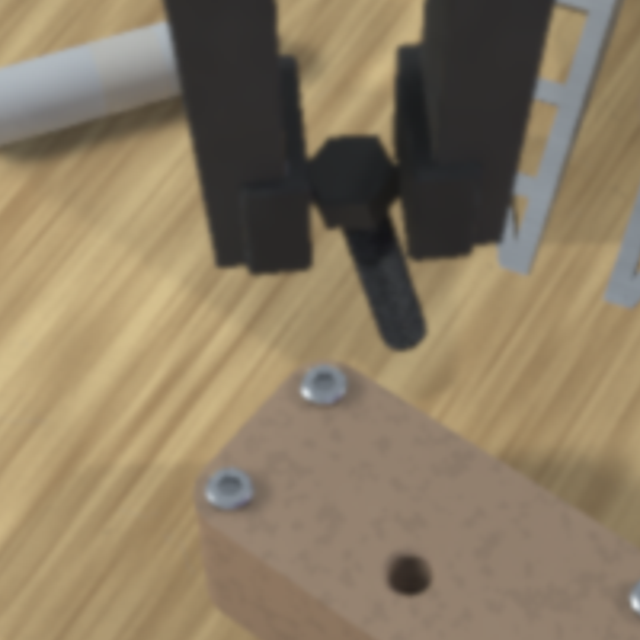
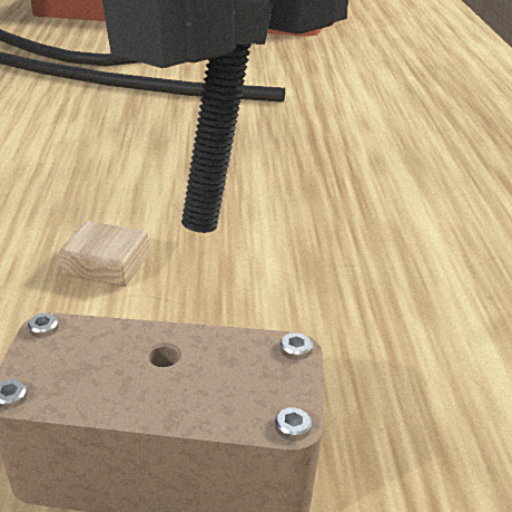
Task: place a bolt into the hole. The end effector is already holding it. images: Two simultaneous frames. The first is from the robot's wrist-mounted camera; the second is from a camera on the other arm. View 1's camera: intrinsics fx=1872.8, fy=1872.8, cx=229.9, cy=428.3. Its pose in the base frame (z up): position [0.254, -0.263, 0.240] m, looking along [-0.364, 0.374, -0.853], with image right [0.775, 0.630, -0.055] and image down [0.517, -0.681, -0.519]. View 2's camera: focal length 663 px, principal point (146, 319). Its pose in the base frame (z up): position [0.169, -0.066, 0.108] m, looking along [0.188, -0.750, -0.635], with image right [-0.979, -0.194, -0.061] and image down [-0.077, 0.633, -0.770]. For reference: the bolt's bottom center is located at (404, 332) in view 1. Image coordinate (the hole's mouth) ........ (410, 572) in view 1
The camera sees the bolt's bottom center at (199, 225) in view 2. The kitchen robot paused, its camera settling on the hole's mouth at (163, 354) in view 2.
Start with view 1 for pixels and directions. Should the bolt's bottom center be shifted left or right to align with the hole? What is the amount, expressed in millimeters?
Right, 2.3 mm
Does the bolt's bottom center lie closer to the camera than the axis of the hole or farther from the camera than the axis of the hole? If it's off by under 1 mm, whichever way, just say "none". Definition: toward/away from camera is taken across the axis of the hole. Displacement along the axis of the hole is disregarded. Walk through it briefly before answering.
View 1: bottom at (404, 332), hole at (410, 572)
View 2: bottom at (199, 225), hole at (163, 354)
Let g be the gap along the axis, d the offset away from view 1's camera, and s the offset to the right in view 1
s ≈ -2.3 mm
In view 1 it looks 29.0 mm out along the axis: 0.45 g + 0.89 d + 0.01 s = 29.0
In view 2 it looks 20.3 mm out along the axis: 0.74 g - 0.63 d - 0.25 s = 20.3
Solving: g = 38.0 mm, d = 13.4 mm
So: Farther
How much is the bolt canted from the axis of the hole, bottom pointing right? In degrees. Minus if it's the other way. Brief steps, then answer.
Bottom at (404, 332)
30 mm back along its center line: (353, 185)
If it were straight, that would be at (410, 175)
The difference has a component of 57.3 px left
At about 9.3 px/mm, that's 57.3 / 9.3 = 6.2 mm
Its upper end leans asin(6.2 / 30) = 12° that way, so its bottom points right
So: 12
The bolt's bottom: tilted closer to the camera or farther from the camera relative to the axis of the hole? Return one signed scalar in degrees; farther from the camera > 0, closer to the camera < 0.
2
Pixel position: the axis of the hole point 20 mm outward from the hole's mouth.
(414, 500)
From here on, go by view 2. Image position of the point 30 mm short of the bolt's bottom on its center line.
(233, 24)
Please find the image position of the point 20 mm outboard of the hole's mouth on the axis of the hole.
(158, 277)
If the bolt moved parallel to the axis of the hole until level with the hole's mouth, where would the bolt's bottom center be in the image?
(201, 391)
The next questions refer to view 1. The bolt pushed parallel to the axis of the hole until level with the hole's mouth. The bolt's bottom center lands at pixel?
(397, 486)
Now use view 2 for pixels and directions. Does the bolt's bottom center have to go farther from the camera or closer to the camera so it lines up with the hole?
Farther
